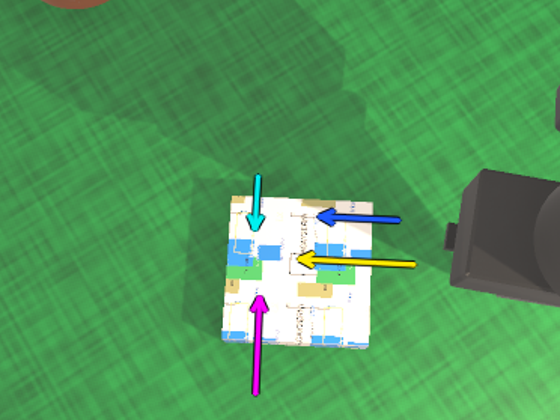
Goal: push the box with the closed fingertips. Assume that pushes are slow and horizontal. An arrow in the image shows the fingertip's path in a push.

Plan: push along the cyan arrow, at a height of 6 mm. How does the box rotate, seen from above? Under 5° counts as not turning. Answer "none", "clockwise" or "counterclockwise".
counterclockwise
